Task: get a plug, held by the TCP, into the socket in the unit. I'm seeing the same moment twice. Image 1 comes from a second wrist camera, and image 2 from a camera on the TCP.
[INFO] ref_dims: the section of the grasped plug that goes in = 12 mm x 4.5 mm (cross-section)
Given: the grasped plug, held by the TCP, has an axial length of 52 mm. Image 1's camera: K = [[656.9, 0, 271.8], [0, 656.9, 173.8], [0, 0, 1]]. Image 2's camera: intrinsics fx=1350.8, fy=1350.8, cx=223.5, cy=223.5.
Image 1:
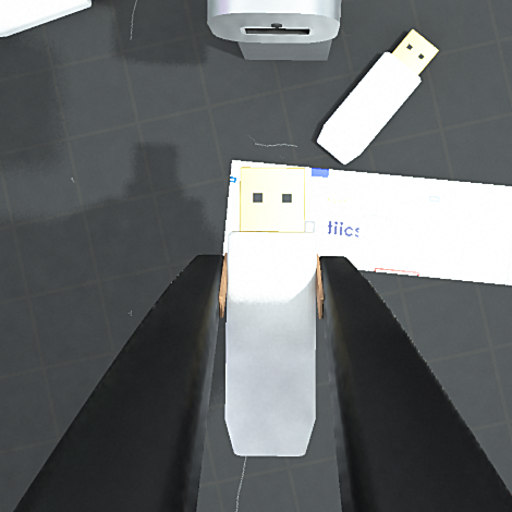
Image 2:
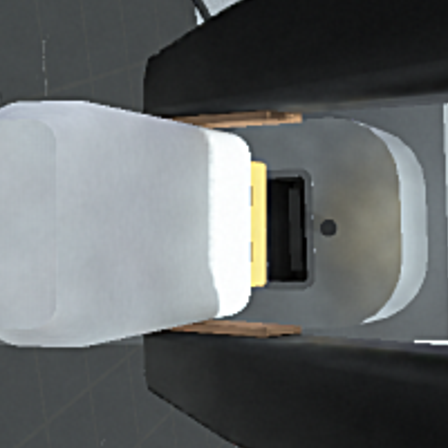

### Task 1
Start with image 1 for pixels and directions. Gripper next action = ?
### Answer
Tilt the plug's rear end 2° farther from the camera, pivoting on its leading end. Twist it 2° counterclockwise, as seen from its rear end. Shift the plug 3.8 mm farther from the camera. Then push it straight in.
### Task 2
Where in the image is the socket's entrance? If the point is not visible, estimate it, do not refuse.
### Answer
[277, 31]
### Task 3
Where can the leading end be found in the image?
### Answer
[272, 167]
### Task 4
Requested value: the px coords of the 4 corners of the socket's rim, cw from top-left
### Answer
[244, 27], [309, 28], [309, 34], [246, 33]
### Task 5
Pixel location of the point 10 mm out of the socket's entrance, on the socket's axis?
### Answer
[276, 82]
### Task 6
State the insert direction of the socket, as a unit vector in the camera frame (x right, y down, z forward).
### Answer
[0.02, -1.00, 0.01]
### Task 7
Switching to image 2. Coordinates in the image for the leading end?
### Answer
[243, 223]
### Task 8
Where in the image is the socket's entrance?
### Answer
[286, 229]
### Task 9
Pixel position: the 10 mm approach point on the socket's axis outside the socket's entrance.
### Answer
[259, 229]
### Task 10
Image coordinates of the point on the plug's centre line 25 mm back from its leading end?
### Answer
[155, 223]
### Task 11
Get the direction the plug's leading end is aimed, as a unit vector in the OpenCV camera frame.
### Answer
[0.30, 0.00, 0.95]
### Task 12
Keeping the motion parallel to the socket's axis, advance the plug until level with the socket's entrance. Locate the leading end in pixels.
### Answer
[316, 226]
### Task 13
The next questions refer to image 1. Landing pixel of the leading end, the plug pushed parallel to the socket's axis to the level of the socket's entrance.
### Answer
[275, 26]
